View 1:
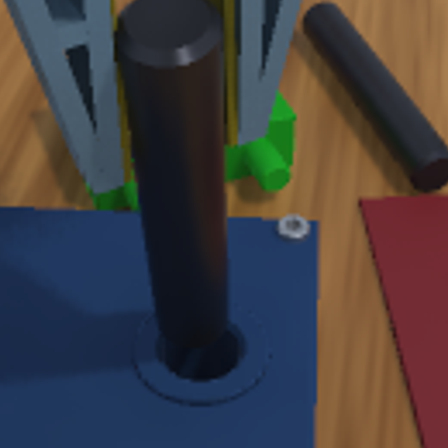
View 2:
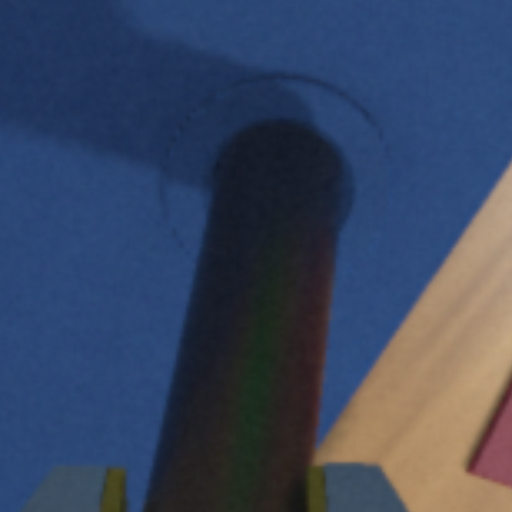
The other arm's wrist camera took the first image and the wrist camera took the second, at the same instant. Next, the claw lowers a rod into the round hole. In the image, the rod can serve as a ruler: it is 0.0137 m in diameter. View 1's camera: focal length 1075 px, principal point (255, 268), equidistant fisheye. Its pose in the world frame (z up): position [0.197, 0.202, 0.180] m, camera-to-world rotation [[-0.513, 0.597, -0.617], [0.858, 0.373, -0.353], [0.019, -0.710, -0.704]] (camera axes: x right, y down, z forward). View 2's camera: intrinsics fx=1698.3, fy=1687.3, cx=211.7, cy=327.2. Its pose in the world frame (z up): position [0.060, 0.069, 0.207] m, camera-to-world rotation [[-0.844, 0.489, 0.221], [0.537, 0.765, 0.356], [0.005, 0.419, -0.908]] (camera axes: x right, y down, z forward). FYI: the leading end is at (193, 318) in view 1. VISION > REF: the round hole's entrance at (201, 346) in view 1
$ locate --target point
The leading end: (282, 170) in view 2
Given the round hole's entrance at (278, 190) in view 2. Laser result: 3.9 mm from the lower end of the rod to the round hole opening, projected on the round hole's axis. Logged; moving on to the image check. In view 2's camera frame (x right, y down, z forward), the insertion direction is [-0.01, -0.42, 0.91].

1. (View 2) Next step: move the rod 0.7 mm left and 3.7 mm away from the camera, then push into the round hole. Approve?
Not yet. Swing the rod's back end 9 deg right and 12 deg toward the camera, pivoting on its leading end. Then make that move, and slide it straight in.
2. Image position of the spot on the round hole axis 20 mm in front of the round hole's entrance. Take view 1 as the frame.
(199, 270)
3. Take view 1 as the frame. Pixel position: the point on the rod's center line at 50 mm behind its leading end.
(179, 158)
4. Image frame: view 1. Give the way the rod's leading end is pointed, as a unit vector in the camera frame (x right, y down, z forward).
[-0.01, 0.51, 0.86]
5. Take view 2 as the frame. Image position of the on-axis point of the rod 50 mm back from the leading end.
(230, 485)
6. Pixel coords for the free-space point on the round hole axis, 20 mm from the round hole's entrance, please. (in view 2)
(286, 259)
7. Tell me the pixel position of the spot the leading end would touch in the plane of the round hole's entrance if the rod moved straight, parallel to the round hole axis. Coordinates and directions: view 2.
(280, 158)
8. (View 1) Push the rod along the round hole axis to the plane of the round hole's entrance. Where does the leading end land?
(193, 332)
